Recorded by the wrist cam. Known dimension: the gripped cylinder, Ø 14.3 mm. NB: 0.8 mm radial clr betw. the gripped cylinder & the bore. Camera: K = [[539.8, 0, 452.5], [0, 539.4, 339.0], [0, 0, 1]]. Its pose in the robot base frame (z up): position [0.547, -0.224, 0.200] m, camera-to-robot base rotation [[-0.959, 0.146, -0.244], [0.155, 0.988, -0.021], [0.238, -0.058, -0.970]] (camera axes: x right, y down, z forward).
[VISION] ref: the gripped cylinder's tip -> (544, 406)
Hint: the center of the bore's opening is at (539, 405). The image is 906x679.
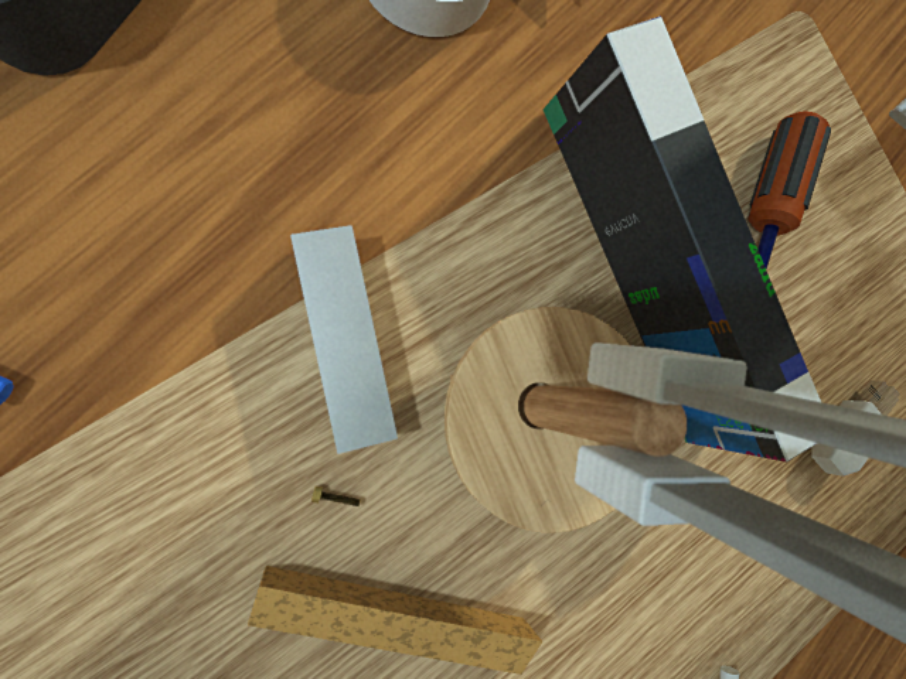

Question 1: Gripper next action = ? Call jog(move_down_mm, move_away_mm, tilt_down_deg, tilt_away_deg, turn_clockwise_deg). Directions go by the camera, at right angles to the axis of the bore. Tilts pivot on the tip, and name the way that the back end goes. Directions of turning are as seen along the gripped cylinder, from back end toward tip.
jog(0.0, -0.5, 0, 0, 0)

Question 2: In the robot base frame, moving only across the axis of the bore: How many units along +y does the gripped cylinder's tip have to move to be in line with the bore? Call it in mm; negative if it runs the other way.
-0.1

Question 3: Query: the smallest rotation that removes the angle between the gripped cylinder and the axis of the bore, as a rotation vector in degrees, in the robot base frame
[0, 0, 0]

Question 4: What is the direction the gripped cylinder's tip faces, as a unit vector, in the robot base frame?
[0.00, 0.00, -1.00]

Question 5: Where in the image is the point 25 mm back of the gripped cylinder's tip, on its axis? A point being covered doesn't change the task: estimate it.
(578, 411)

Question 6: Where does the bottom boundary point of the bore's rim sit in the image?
(536, 429)

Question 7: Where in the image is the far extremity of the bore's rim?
(561, 409)

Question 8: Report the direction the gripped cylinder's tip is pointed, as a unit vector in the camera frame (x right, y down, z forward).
[-0.24, 0.06, 0.97]

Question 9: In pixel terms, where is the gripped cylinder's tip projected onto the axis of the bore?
(542, 406)

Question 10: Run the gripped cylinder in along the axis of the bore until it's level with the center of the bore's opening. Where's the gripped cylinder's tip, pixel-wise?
(541, 405)
